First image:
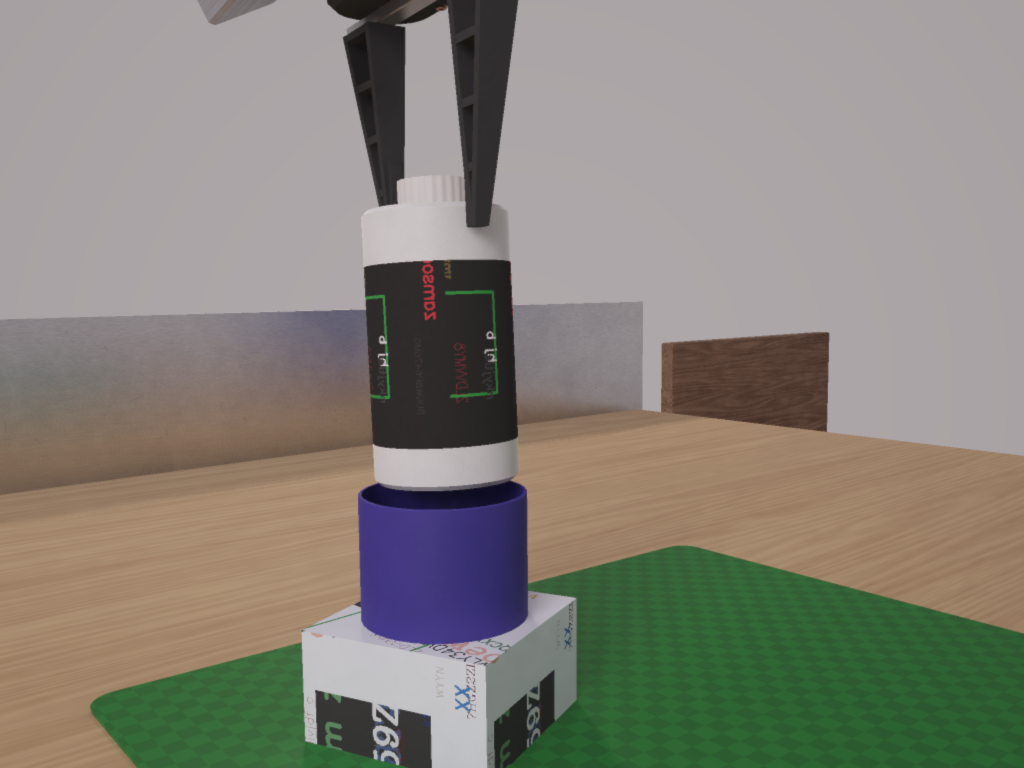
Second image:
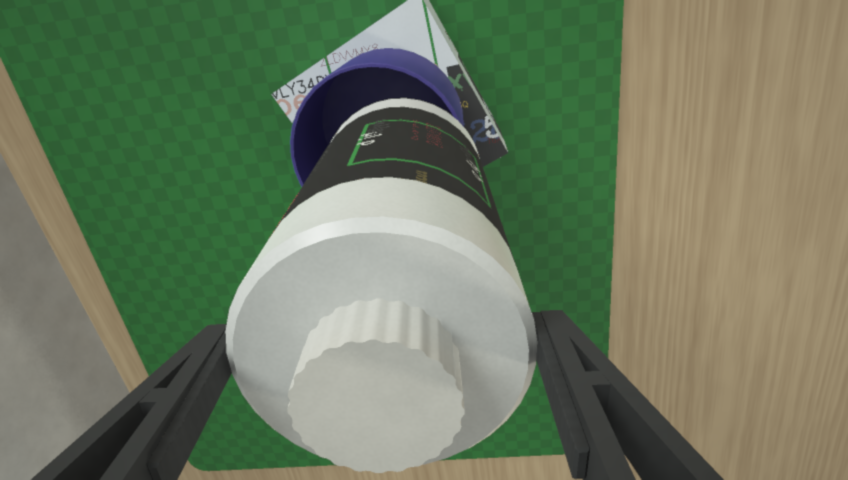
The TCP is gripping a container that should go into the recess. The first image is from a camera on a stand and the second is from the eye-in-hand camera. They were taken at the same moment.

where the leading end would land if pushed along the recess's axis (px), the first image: [447, 484]
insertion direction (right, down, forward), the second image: [0.05, -0.44, 0.89]
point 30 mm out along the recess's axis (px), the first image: [441, 418]
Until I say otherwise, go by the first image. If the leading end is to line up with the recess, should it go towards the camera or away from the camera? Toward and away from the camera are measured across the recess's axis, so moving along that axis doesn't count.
towards
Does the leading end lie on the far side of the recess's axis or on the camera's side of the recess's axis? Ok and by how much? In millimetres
12.5 mm to the far side
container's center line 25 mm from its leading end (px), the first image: [444, 419]
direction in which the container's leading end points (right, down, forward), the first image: [0.04, 1.00, 0.07]
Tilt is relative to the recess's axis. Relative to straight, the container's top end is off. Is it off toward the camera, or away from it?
away
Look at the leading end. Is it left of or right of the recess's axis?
right
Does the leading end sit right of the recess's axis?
yes
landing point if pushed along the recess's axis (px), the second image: [403, 174]
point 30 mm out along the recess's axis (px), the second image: [365, 181]
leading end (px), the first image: [447, 478]
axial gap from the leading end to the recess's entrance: 2.4 mm
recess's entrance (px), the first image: [442, 490]
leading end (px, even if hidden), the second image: [403, 176]
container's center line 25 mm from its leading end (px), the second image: [400, 199]
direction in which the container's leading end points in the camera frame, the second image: [0.00, -0.44, 0.90]
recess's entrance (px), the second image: [377, 155]
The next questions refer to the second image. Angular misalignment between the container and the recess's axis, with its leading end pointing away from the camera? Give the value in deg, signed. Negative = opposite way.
1
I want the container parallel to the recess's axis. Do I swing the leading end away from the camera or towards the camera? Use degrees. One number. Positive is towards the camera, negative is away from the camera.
1
